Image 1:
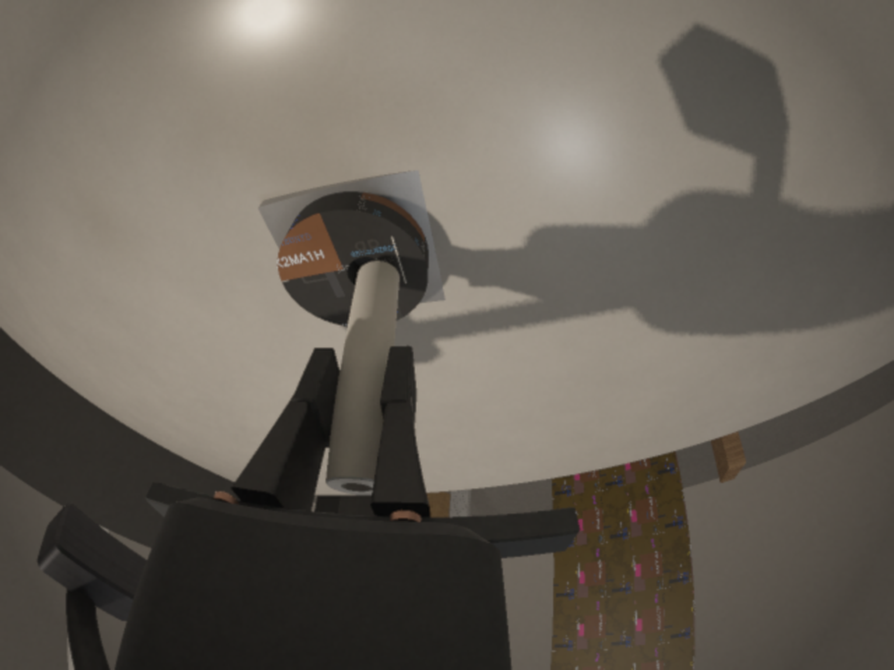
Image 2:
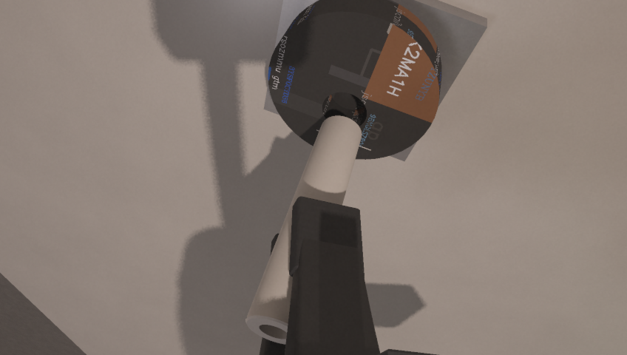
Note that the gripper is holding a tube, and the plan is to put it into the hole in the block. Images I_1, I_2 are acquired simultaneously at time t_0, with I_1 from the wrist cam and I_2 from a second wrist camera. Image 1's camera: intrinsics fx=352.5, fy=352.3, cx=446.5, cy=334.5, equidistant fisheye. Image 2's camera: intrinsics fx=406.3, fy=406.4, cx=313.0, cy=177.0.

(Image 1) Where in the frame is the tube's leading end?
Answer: [378, 277]

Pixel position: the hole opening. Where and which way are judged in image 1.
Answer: [367, 274]

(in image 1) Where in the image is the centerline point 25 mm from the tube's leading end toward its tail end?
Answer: [372, 325]

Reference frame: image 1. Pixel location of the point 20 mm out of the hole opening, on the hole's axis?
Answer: [360, 309]

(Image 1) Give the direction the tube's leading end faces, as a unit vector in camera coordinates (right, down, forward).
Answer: [-0.04, -0.76, 0.65]

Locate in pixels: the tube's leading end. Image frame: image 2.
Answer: [341, 132]

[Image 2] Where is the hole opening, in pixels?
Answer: [344, 111]

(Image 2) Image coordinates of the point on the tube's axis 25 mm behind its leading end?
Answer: [325, 179]

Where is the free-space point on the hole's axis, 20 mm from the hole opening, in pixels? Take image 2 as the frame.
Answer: [332, 145]

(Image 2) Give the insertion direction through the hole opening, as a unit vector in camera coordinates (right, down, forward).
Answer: [0.27, -0.71, 0.65]

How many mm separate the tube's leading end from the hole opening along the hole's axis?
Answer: 5.4 mm

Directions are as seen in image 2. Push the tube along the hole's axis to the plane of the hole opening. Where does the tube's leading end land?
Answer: [344, 123]

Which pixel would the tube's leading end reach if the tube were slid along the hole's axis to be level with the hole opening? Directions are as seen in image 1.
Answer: [380, 268]

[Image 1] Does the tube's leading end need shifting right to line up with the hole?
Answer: no

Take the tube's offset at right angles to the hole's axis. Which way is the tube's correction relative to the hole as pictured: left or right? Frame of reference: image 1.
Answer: Left

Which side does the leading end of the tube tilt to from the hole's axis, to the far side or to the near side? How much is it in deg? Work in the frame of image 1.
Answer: far side, 0.9 degrees

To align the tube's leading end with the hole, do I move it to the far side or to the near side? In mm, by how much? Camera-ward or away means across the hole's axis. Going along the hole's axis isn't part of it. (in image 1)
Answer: far side, 3.9 mm

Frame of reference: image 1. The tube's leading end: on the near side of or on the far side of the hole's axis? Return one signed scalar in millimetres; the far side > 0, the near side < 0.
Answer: -3.9

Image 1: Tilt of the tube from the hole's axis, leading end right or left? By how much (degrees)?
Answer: left, 0.9 degrees
